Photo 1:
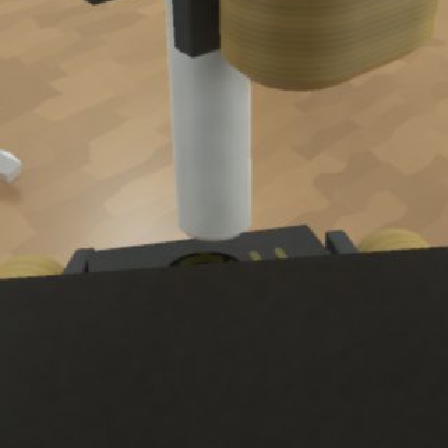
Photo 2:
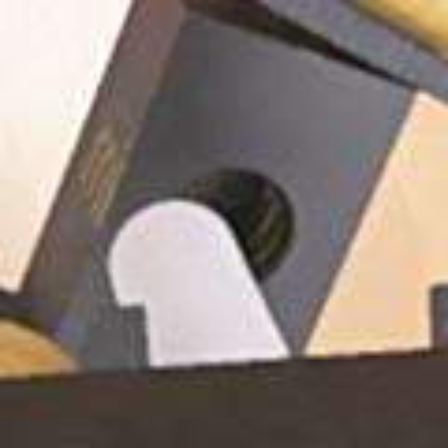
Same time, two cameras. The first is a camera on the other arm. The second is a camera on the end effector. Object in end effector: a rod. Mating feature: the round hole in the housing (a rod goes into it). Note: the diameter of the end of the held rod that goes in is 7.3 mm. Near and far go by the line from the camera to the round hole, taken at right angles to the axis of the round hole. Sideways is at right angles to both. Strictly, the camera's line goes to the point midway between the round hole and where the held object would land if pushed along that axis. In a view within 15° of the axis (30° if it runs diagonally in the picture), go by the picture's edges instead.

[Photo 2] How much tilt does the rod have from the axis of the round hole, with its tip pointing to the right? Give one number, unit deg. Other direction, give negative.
0.3
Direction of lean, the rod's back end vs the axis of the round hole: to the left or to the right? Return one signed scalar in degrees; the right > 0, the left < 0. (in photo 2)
-0.3
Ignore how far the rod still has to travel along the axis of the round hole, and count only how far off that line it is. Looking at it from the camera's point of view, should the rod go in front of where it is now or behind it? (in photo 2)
behind
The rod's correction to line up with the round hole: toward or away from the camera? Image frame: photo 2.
Away
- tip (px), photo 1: (214, 227)
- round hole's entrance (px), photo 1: (205, 269)
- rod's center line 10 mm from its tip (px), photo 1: (211, 130)
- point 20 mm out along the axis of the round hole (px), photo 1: (197, 91)
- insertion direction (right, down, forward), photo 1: [0.02, 0.94, 0.34]
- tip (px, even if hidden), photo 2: (171, 256)
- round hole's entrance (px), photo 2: (229, 231)
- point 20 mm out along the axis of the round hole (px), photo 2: (299, 372)
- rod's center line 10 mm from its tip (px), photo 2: (199, 330)
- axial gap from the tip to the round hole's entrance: 7.4 mm
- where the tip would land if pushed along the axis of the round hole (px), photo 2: (153, 210)
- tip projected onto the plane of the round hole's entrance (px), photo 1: (216, 293)
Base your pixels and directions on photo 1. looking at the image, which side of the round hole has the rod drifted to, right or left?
right
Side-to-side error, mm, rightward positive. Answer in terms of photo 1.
1.1 mm
